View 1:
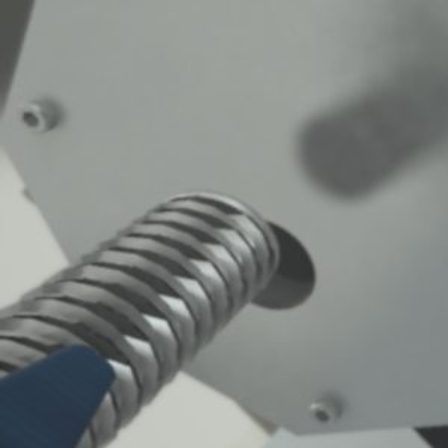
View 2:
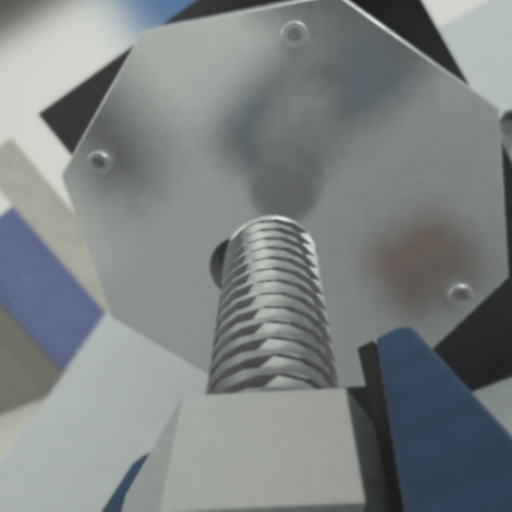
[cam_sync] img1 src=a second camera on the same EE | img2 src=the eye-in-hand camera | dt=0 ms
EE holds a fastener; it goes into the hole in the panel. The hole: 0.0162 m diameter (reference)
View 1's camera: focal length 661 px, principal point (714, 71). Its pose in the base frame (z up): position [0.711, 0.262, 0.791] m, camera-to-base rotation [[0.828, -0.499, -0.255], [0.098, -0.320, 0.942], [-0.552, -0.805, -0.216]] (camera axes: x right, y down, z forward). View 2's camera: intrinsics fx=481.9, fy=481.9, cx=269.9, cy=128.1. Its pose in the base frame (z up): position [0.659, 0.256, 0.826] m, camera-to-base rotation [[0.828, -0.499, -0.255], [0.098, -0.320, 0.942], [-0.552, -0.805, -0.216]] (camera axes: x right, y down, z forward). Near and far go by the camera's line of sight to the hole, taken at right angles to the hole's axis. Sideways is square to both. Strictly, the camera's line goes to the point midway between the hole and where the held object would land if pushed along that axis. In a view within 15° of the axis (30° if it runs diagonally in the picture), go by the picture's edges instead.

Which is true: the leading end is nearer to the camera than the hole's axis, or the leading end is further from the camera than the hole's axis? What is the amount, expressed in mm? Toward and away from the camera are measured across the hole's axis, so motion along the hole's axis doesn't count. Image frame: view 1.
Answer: nearer, 11.9 mm
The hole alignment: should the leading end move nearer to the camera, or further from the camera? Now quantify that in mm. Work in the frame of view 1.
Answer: further, 11.9 mm
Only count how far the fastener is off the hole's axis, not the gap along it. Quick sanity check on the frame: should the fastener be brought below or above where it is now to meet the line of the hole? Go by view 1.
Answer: Below
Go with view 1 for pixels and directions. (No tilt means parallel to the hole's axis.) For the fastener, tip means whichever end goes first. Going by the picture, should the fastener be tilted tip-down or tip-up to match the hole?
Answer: tip-down
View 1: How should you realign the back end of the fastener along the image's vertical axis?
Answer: Tilt it up
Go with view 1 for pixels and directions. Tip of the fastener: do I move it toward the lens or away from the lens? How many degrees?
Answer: Toward the lens, 4°
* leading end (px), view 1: (218, 241)
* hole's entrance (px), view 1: (264, 265)
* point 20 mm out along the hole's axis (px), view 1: (141, 363)
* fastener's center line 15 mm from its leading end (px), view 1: (118, 325)
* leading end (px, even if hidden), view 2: (271, 252)
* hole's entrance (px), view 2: (248, 269)
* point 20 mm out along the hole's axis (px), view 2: (231, 341)
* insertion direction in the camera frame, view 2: [0.10, -0.32, 0.94]
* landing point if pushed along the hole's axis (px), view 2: (277, 219)
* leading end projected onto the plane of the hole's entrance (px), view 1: (284, 195)
